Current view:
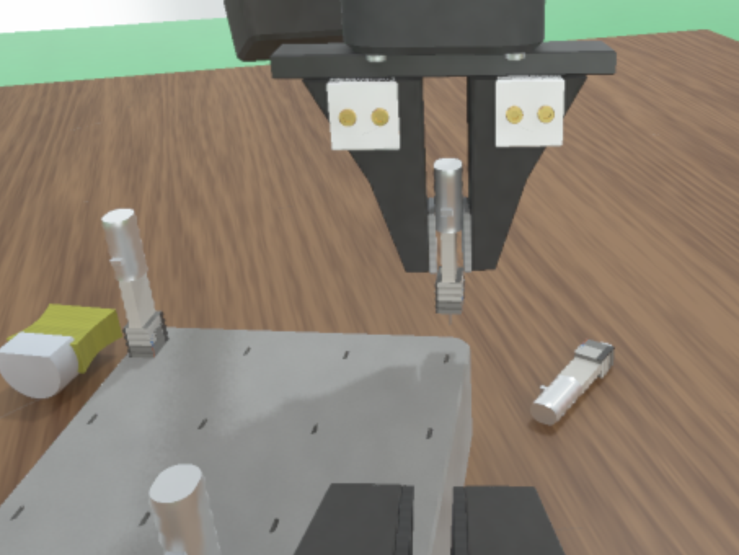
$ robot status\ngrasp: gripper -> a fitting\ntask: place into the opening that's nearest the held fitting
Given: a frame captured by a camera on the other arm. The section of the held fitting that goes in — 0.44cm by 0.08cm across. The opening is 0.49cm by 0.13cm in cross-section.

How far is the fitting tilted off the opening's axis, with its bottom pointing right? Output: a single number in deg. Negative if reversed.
-1
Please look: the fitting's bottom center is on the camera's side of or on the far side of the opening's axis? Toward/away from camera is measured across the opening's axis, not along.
Far side
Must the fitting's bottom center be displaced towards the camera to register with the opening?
Yes
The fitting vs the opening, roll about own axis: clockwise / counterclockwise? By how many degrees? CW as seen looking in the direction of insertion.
Unclear from this view: probably between 13 degrees clockwise and 35 degrees counterclockwise. I'd look again from closer, or from another side.
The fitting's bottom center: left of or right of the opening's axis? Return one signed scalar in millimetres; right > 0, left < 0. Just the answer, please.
+1.5
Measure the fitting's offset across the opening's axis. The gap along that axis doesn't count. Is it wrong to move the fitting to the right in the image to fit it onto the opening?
Yes
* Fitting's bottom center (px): x=450, y=322
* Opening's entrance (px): x=446, y=358
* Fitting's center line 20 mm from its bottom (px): x=449, y=262
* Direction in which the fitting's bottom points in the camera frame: [-0.01, 0.87, 0.49]
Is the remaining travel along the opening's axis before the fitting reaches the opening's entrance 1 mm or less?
No
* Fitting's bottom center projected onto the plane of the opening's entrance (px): x=451, y=346
